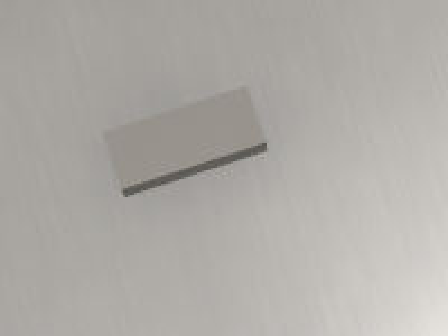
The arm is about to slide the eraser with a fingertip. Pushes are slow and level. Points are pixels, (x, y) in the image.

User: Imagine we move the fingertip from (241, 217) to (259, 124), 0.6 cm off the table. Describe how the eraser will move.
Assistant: It slides, and turns counterclockwise by about 30° (seen from above).
